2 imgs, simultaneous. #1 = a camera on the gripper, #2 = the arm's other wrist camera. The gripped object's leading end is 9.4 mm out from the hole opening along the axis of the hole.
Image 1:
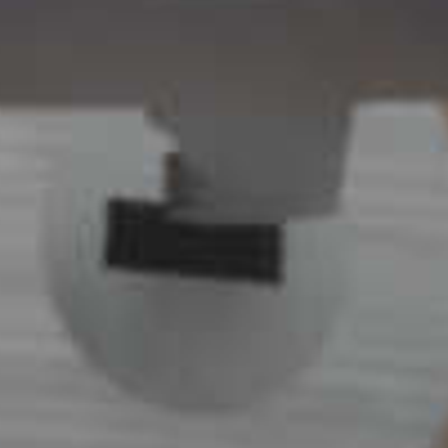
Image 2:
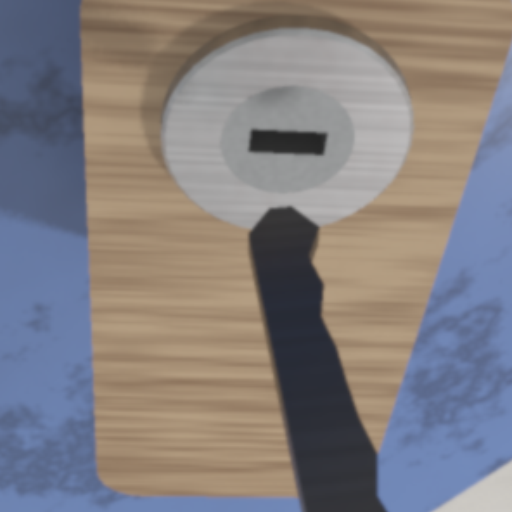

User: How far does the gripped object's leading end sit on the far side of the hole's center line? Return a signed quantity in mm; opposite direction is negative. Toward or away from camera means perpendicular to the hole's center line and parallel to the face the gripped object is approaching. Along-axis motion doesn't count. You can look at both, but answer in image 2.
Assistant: +0.6
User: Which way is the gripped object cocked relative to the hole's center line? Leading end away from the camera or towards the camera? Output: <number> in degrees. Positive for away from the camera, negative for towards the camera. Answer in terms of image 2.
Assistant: -0.8
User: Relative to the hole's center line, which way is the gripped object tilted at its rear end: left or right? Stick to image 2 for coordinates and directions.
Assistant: right
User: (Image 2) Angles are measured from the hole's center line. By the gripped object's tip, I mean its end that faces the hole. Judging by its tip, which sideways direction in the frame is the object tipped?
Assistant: Left
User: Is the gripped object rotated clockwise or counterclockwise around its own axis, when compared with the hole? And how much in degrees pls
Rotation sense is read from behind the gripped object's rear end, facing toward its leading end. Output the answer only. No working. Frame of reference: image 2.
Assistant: 5.1° counterclockwise
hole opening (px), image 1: (193, 241)
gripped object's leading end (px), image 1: (244, 194)
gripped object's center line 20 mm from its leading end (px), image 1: (238, 117)
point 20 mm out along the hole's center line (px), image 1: (235, 180)
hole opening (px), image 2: (287, 142)
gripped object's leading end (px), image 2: (280, 215)
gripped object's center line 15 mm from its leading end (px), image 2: (310, 342)
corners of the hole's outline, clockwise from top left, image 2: (250, 128), (328, 132), (323, 155), (247, 152)
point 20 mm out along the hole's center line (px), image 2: (304, 296)
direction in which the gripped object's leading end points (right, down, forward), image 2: [-0.14, -0.76, 0.63]
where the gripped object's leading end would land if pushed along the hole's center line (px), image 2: (273, 148)
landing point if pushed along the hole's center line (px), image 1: (224, 221)
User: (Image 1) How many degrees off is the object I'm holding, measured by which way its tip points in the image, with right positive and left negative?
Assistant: 5.6°
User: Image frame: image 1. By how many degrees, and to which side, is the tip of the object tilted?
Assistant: 5.6° to the right
